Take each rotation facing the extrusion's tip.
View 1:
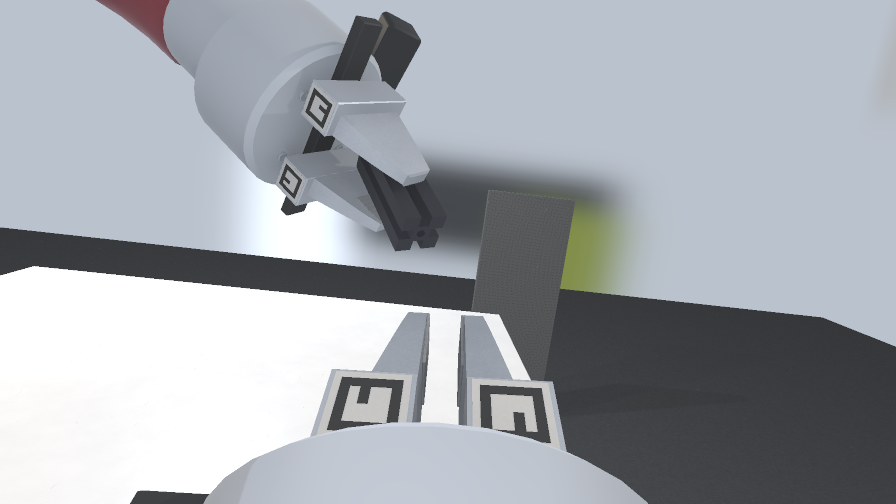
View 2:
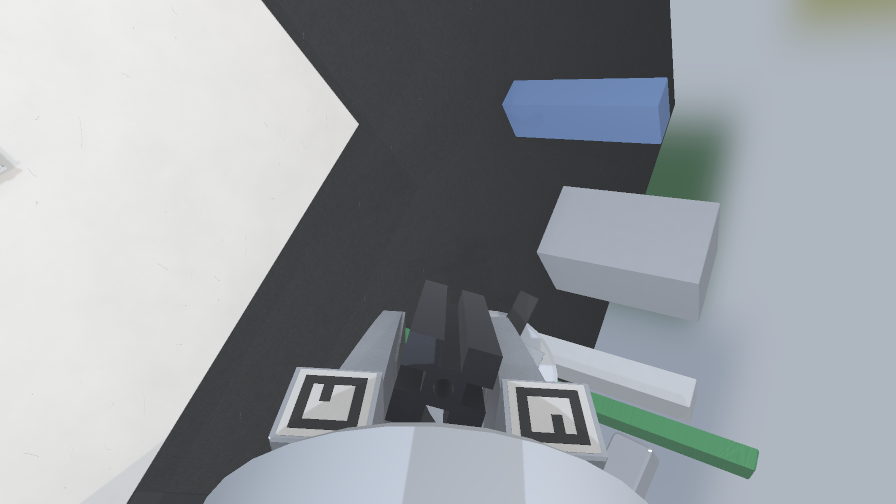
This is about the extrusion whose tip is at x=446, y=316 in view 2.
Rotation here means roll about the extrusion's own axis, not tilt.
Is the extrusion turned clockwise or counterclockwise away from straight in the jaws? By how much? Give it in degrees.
13° counterclockwise
